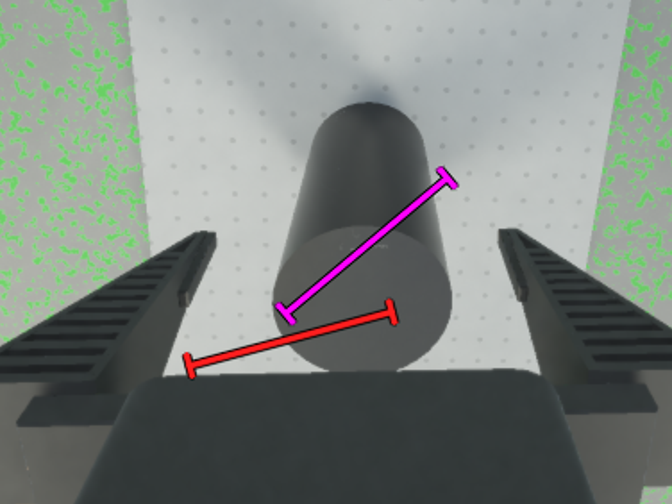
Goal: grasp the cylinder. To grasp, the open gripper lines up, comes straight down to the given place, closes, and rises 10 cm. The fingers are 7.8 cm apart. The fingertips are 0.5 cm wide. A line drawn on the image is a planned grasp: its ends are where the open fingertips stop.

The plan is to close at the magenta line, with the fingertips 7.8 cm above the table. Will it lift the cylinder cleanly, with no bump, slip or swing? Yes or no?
Yes
